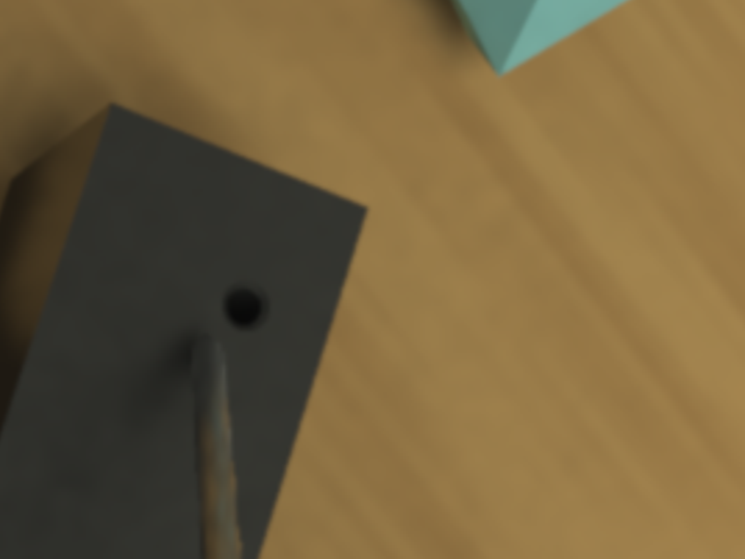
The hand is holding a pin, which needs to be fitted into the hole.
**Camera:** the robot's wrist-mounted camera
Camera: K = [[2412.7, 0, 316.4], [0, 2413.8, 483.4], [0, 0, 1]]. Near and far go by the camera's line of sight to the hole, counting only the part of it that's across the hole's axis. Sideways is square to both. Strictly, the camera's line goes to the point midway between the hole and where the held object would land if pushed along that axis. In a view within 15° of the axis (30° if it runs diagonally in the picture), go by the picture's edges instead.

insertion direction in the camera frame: [-0.34, 0.05, 0.94]
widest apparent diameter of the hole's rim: 38 px
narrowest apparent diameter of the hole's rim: 35 px
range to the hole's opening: 19.4 cm
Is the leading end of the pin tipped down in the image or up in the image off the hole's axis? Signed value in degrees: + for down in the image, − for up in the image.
-19.7
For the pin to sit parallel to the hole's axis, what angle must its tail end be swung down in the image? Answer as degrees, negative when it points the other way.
-19.7
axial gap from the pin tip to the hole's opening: 0.2 mm
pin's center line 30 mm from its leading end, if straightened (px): [336, 289]
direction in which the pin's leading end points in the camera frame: [-0.07, -0.41, 0.91]
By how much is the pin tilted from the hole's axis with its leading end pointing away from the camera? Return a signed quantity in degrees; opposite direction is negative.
+24.5
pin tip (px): [205, 336]
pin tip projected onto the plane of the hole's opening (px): [204, 336]
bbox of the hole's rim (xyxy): [228, 287, 263, 325]
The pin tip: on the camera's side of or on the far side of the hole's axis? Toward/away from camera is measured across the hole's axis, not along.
camera's side
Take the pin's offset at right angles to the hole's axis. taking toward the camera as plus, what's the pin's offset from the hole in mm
+4.1 mm
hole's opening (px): [245, 306]
